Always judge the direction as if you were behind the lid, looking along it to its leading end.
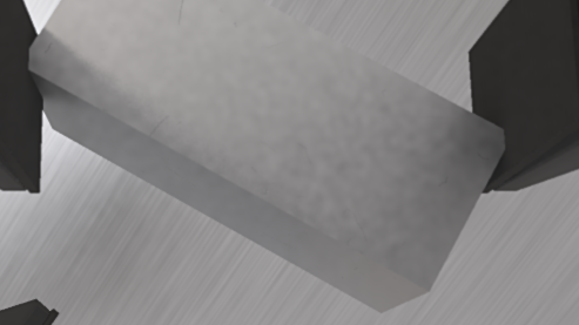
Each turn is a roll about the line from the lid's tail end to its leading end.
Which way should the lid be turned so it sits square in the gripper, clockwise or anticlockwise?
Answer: anticlockwise
